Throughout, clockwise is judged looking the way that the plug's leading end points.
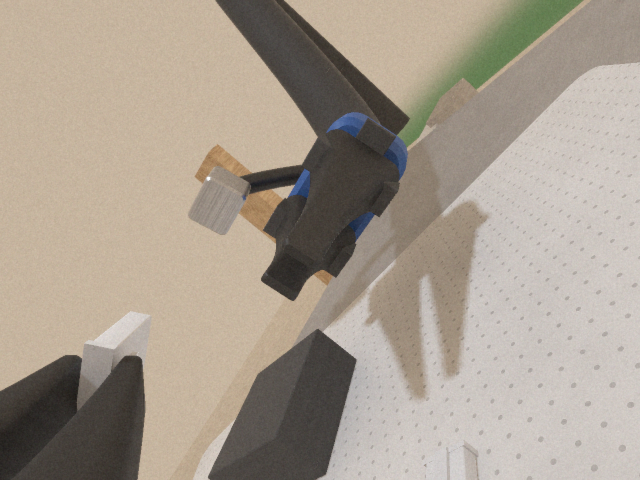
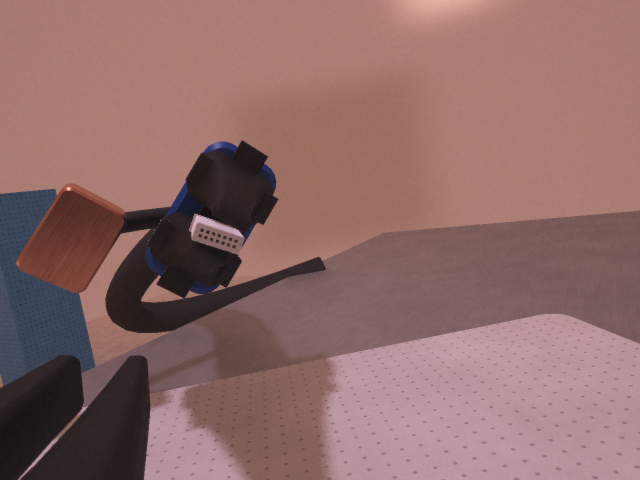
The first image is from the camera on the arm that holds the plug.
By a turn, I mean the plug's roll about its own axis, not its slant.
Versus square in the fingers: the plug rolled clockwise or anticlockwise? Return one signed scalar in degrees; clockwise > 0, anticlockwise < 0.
+11
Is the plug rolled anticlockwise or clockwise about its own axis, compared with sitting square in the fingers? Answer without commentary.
clockwise
